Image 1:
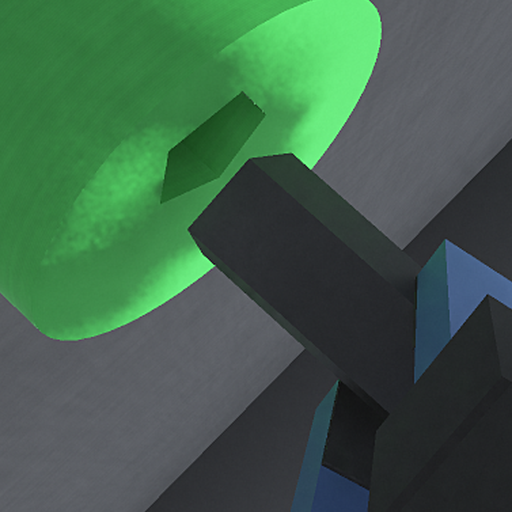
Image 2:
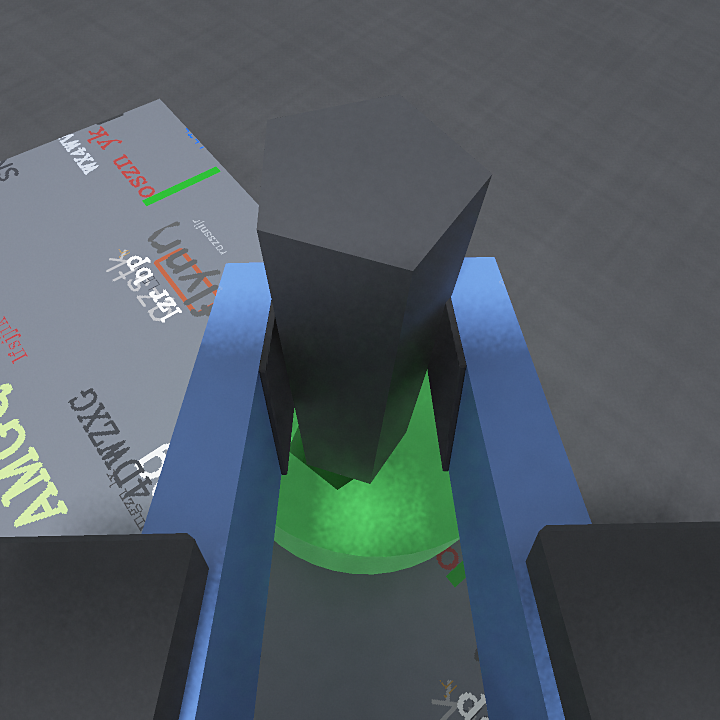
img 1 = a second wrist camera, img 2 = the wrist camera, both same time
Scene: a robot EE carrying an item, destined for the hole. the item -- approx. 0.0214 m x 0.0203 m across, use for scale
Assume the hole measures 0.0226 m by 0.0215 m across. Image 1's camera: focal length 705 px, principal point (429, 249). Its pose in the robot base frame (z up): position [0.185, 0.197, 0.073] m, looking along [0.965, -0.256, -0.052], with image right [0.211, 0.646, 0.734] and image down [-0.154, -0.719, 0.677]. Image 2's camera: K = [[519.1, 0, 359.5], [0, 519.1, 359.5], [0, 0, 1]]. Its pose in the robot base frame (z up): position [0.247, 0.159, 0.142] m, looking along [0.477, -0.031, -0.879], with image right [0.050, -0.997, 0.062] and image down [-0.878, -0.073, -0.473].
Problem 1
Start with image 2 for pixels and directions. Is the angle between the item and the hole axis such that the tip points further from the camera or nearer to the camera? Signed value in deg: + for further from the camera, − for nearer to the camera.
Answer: 1

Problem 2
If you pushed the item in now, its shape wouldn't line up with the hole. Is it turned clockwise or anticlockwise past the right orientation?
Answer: It's turned anticlockwise past it.

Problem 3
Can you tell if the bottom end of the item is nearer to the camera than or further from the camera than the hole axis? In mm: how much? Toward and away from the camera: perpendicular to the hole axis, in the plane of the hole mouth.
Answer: nearer, 2.1 mm

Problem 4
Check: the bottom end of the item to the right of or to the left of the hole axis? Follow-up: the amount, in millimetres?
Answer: right, 2.5 mm

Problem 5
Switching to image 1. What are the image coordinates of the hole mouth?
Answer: (212, 148)

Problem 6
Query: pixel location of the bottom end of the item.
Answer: (239, 201)

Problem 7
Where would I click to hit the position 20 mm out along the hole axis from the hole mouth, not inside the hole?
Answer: (305, 235)

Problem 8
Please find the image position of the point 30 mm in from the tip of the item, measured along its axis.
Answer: (385, 332)

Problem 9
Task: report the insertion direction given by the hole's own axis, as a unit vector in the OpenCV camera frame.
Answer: [-0.73, -0.68, 0.05]

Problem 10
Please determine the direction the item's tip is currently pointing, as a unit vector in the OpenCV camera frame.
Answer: [-0.75, -0.66, 0.08]

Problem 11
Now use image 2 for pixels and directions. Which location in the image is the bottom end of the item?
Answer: (352, 432)

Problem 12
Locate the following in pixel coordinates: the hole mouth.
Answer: (339, 436)

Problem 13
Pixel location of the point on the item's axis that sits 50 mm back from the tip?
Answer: (359, 294)

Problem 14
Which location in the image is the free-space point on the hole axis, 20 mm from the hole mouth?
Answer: (342, 400)

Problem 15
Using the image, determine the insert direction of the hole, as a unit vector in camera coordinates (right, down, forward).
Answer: [-0.06, 0.47, 0.88]

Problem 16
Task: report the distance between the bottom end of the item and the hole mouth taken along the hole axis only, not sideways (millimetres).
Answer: 9.2 mm

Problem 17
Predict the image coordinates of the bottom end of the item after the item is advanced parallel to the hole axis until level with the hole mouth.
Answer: (350, 447)

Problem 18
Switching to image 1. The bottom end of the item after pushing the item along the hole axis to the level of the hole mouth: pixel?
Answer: (196, 160)

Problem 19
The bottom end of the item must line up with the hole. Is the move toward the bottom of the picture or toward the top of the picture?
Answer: up
